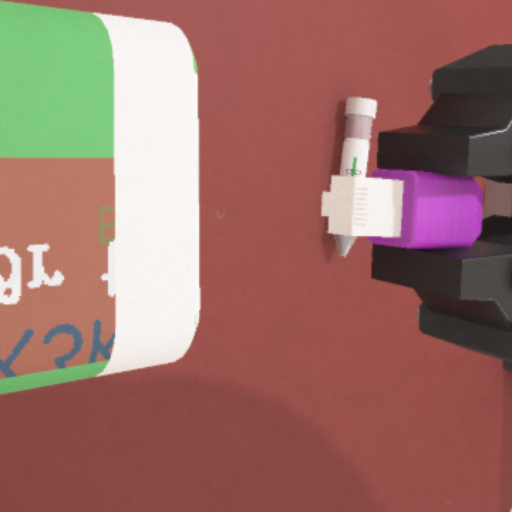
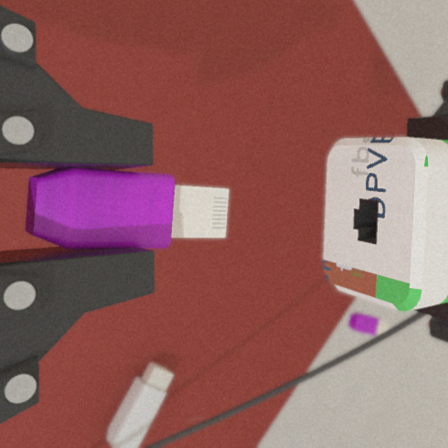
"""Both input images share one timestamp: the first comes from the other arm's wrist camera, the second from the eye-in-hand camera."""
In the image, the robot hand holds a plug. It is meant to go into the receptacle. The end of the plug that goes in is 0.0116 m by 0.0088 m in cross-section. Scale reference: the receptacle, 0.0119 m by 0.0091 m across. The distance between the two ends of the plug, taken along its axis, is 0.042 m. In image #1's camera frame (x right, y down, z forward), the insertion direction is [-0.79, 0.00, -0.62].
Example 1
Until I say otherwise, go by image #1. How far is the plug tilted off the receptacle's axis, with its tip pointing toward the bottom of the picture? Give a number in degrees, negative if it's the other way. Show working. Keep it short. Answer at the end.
Tip at (340, 205)
30 mm back along its center line: (434, 209)
If it were straight, that would be at (434, 200)
The difference has a component of 9.1 px toward the bottom of the picture
At about 4.52 px/mm, that's 9.1 / 4.52 = 2.0 mm
Its tail end leans asin(2.0 / 30) = 4° that way, so its tip points toward the top of the picture
Answer: -4

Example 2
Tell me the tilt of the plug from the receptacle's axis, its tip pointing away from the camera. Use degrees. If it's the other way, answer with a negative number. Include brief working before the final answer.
Tip at (340, 205)
30 mm back along its center line: (434, 209)
If it were straight, that would be at (434, 200)
The difference has a component of 0.6 px further from the camera
At about 3.73 px/mm, that's 0.6 / 3.73 = 0.2 mm
Its tail end leans asin(0.2 / 30) = 0° that way
Answer: 0

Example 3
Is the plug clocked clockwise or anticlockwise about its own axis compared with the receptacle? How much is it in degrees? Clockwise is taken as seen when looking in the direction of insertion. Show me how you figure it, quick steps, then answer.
Across its tip, its midline runs from (339, 234) to (342, 176)
Matched to the receptacle, that would run from (339, 234) to (341, 176)
So it's rolled about 2° anticlockwise
Answer: 2° anticlockwise

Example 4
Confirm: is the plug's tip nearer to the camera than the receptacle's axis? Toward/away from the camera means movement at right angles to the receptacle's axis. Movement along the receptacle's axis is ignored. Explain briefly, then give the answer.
Image #1: tip at (340, 205), receptacle at (135, 189)
Image #2: tip at (221, 212), receptacle at (368, 221)
Let g be the gap along the axis, d the offset away from image #1's camera, and s the offset downward in image #1
s ≈ 4.1 mm
In image #1 it looks 40.5 mm out along the axis: 0.85 g - 0.53 d + 0.01 s = 40.5
In image #2 it looks 35.1 mm out along the axis: 0.71 g + 0.69 d - 0.15 s = 35.1
Solving: g = 48.7 mm, d = 1.7 mm
Answer: no
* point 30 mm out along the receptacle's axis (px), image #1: (275, 185)
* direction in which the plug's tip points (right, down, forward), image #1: [-0.79, -0.07, -0.62]
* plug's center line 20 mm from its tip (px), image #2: (140, 209)
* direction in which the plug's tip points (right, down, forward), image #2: [0.79, 0.06, 0.61]
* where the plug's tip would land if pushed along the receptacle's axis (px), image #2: (365, 206)
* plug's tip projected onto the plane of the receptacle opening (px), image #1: (130, 215)

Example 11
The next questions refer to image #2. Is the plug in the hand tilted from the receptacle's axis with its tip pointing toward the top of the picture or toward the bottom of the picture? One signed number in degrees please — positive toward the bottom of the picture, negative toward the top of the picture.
4
